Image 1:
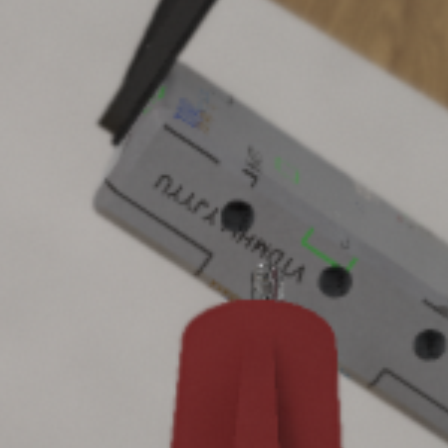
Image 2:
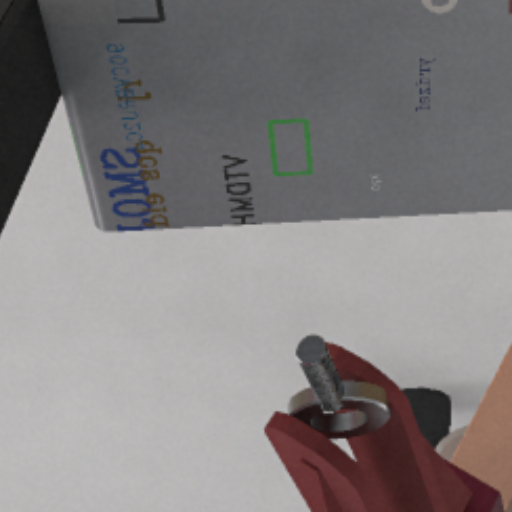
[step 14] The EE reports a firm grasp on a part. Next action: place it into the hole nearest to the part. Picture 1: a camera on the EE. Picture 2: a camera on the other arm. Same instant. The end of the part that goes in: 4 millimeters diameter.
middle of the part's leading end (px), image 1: [266, 275]
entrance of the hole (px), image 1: [237, 216]
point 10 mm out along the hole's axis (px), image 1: [236, 237]
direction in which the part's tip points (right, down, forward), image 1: [0.05, -0.56, 0.83]
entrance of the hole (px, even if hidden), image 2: [270, 189]
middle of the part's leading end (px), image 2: [310, 349]
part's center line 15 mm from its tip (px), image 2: [331, 394]
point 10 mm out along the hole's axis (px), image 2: [277, 246]
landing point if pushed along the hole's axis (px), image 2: [296, 205]
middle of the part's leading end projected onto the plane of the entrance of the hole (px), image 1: [266, 215]
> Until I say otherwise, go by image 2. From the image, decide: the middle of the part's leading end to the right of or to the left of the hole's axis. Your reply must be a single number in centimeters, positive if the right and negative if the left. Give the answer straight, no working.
0.27
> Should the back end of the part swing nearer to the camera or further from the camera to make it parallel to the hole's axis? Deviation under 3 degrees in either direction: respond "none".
nearer
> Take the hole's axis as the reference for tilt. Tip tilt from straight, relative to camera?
9° toward the camera.
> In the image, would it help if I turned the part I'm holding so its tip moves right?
Yes
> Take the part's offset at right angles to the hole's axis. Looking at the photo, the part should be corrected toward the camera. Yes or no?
No
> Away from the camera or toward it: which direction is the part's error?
Toward the camera.
